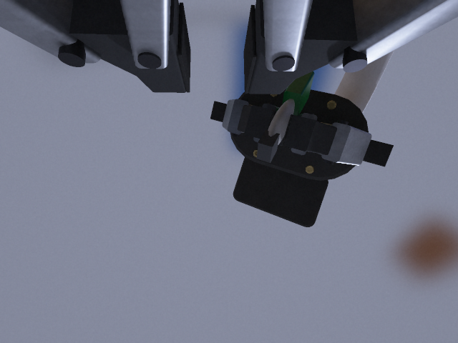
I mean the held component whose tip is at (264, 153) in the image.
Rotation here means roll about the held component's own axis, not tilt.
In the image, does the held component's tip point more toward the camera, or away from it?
toward
